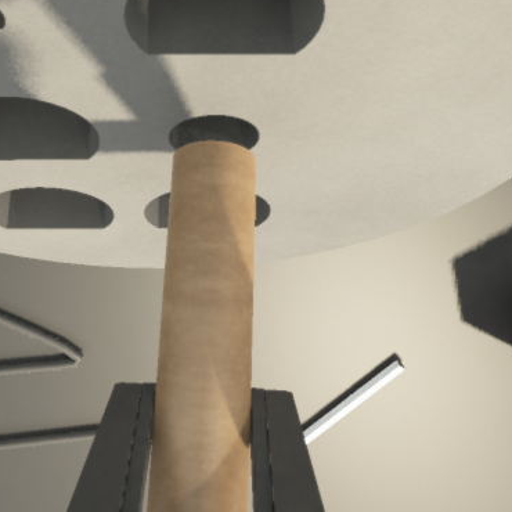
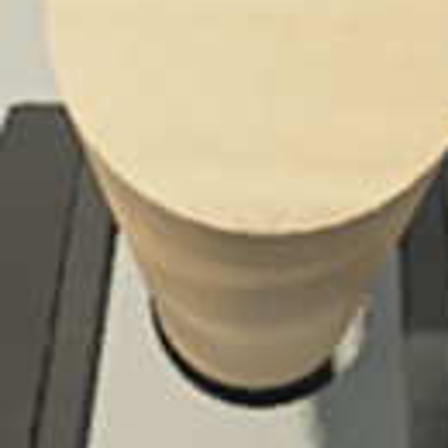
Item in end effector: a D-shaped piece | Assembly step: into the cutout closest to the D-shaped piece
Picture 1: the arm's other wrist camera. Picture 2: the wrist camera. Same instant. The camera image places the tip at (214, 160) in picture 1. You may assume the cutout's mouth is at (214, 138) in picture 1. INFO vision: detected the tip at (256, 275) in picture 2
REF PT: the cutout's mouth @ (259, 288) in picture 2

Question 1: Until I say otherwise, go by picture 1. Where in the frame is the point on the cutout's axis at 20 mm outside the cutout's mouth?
(217, 245)

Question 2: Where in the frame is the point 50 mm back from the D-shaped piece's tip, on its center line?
(199, 468)

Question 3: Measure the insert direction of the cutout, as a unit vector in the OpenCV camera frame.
[-0.02, -0.90, 0.43]

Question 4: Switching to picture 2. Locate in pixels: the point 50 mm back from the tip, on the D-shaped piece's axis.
(261, 173)

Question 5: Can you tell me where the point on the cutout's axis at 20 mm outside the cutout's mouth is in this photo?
(240, 258)

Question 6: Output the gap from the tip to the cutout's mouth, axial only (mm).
4 mm

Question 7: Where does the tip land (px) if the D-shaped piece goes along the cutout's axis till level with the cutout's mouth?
(260, 281)

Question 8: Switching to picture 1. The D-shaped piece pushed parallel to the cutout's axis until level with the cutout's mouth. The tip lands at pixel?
(213, 139)

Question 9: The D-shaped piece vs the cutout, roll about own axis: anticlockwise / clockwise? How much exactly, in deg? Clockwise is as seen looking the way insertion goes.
Anticlockwise, 1 degree

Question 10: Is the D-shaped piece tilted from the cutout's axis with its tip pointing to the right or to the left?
Right

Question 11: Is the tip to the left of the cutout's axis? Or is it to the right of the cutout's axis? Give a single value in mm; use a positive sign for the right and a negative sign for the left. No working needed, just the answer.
0
